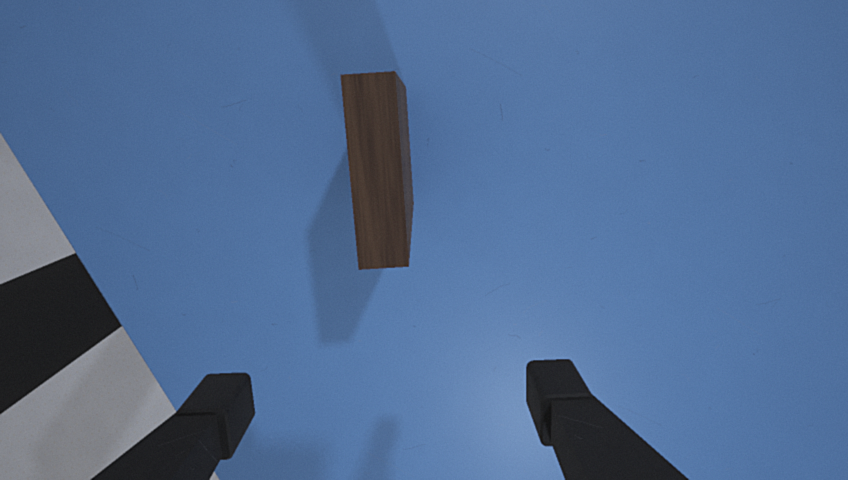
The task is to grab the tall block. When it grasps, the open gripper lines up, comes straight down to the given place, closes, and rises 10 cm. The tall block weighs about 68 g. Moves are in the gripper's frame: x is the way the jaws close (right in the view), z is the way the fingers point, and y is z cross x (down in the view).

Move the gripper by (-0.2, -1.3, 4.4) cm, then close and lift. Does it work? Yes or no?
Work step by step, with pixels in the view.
Open fingertips: (285, 283) and (492, 274)
Their height above the table: 12.5 cm
Way in: clear.
Between the pads: nothing. They close 0.6 cm short of it.
Answer: No

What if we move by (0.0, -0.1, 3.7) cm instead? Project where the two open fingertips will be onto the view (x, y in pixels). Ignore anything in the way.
(290, 326) and (502, 317)

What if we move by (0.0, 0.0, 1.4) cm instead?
(269, 367) and (515, 356)

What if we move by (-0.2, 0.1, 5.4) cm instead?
(295, 313) and (487, 305)

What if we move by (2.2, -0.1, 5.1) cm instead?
(369, 307) and (565, 298)

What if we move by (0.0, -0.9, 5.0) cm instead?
(297, 288) and (496, 279)

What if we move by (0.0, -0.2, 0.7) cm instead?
(261, 370) and (520, 359)

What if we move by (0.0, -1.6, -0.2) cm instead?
(243, 332) and (527, 321)

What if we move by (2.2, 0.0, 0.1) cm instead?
(348, 388) and (618, 377)
